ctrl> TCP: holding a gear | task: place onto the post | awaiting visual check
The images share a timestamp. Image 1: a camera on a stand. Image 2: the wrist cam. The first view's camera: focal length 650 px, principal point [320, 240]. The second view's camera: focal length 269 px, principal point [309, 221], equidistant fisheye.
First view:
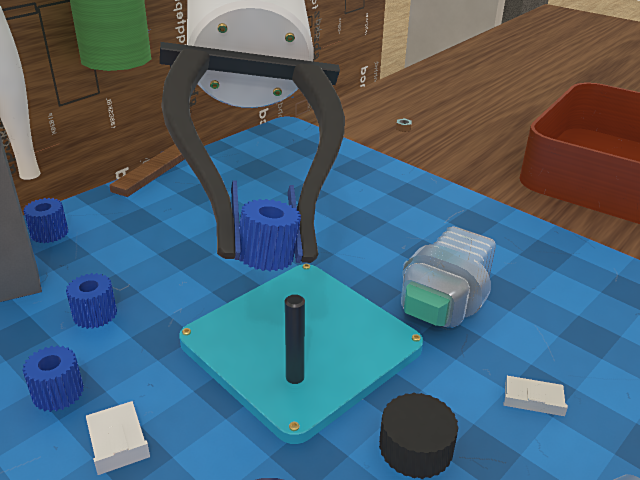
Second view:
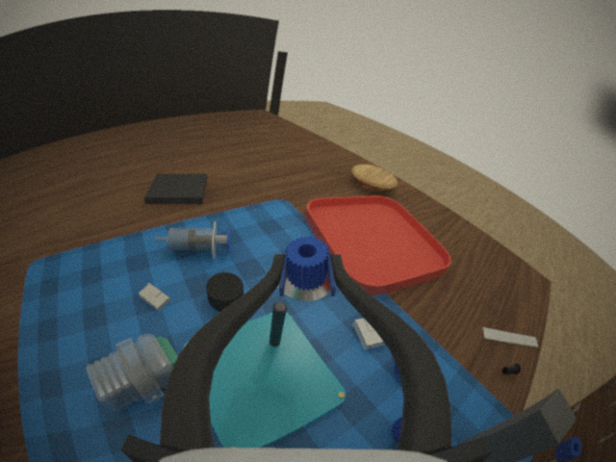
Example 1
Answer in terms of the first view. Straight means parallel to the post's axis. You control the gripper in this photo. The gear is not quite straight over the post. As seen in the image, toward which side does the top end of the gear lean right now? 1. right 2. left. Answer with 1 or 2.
1

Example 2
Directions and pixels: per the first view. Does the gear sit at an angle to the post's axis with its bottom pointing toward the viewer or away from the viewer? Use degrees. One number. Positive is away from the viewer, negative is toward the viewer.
-5

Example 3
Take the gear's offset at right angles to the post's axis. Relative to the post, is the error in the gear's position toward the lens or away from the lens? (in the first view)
Toward the lens

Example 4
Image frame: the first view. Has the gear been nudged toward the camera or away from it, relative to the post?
Toward it

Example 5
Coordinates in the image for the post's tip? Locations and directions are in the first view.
[294, 299]

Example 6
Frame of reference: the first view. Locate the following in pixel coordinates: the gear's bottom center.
[264, 255]

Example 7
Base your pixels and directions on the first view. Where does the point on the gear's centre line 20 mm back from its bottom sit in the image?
[271, 212]

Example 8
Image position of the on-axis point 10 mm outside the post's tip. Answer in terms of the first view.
[294, 281]

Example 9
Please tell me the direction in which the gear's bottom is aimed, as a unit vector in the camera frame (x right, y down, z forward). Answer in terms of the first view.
[-0.17, 0.86, 0.47]

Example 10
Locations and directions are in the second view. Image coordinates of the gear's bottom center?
[307, 274]

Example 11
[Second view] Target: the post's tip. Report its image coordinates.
[280, 306]

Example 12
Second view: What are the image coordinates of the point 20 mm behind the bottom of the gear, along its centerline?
[307, 251]

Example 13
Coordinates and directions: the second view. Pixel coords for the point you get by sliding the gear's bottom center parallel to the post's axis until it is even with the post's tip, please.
[300, 303]

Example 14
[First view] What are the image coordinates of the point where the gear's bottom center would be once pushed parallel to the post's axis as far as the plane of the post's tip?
[266, 309]

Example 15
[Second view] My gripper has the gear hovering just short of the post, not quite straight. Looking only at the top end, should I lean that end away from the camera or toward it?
Away from the camera.
